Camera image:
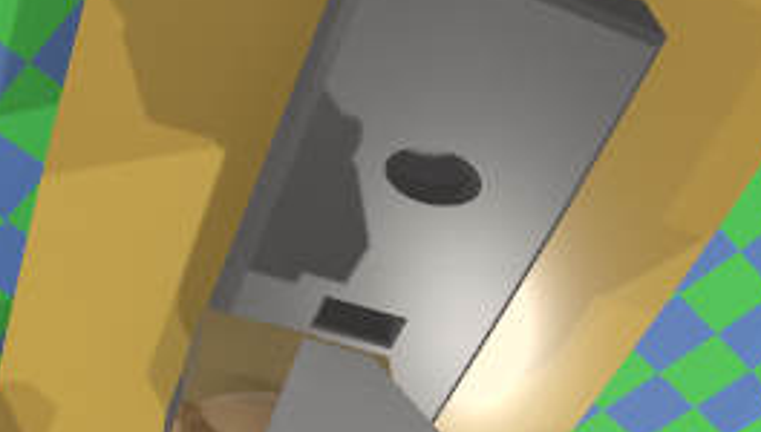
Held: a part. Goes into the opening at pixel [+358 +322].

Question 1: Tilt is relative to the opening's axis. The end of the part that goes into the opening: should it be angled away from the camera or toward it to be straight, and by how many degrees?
Toward the camera, 8°

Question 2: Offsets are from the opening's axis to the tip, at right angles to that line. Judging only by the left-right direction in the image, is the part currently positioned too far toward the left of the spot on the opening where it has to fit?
Yes

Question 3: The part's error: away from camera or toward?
Toward the camera.
